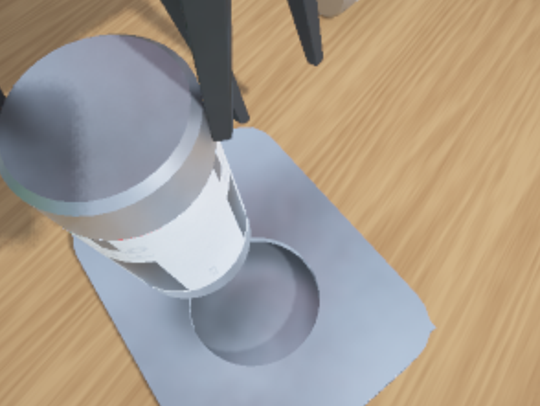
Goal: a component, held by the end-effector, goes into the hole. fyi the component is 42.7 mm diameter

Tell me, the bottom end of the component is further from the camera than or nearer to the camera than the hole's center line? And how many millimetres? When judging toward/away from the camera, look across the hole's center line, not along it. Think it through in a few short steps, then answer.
Leading end at (192, 239), hole at (254, 297)
Gap along the axis ≈ 27.2 mm
Pushed straight in, it lands at (203, 268)
Its miss has a component of 43.5 px further from the camera
Scale that way ≈ 2.35 px/mm
Offset = 43.5 / 2.35 = 18.5 mm
=> 18.5 mm further

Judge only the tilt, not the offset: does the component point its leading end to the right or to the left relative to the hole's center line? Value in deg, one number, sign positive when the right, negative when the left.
5

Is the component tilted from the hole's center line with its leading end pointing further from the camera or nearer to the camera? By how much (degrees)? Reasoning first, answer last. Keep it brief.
Leading end at (192, 239)
50 mm back along its center line: (151, 186)
If it were straight, that would be at (163, 162)
The difference has a component of 18.7 px nearer to the camera
At about 2.98 px/mm, that's 18.7 / 2.98 = 6.3 mm
Its rear end leans asin(6.3 / 50) = 7° that way, so its leading end points further from the camera
=> 7° further

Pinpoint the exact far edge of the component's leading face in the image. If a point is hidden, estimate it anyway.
(179, 193)

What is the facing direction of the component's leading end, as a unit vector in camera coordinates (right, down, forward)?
[0.04, 0.42, 0.91]

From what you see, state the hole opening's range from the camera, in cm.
20.1 cm
